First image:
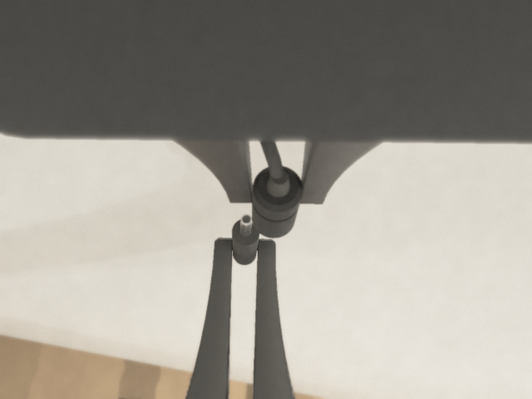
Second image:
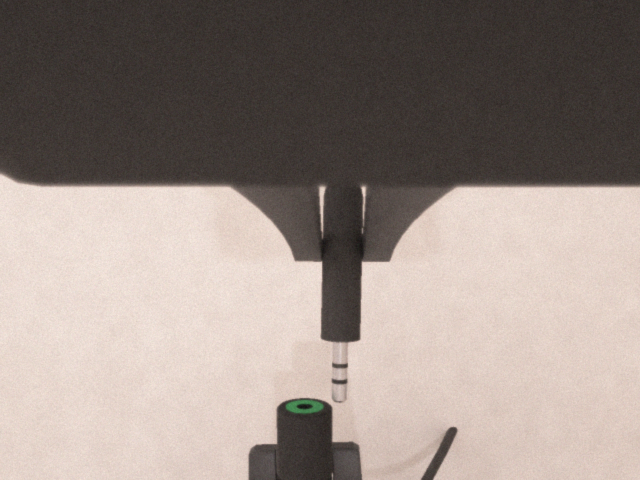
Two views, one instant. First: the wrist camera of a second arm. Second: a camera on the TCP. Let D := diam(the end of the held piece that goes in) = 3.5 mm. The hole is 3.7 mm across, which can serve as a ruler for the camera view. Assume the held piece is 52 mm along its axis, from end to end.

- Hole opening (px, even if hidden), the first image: (273, 217)
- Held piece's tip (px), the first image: (246, 219)
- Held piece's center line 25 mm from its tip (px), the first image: (245, 240)
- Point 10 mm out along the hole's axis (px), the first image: (271, 228)
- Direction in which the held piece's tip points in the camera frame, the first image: [0.04, -0.33, -0.94]
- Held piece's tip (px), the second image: (339, 401)
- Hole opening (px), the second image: (304, 406)
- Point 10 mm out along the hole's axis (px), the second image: (304, 362)
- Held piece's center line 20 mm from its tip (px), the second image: (341, 311)
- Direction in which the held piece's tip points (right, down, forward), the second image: [-0.02, 1.00, 0.02]
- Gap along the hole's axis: 1.5 mm
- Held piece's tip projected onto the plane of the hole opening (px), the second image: (339, 407)
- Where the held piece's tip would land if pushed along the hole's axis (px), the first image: (246, 217)
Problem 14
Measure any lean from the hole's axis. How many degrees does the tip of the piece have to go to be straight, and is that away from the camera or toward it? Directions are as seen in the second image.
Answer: 2°, away from the camera
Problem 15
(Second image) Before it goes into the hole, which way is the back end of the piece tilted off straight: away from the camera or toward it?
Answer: The back end is tilted 2° away from the camera.
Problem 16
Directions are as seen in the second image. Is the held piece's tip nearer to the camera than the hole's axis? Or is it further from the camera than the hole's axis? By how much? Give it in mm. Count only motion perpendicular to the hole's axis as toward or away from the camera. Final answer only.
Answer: 0.5 mm nearer
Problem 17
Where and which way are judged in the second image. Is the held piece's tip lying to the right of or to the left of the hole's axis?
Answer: Right
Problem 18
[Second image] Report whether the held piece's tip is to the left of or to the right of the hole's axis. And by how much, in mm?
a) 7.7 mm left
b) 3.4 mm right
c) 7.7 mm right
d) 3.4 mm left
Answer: c
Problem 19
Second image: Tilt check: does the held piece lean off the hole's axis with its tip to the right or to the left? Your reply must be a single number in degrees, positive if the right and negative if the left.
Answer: -1
